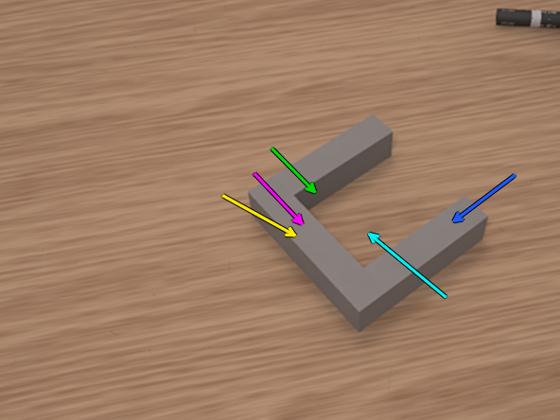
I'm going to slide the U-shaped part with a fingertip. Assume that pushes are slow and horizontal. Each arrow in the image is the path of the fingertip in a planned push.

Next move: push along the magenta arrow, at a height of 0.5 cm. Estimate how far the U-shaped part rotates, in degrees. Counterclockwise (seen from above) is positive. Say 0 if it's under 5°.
12
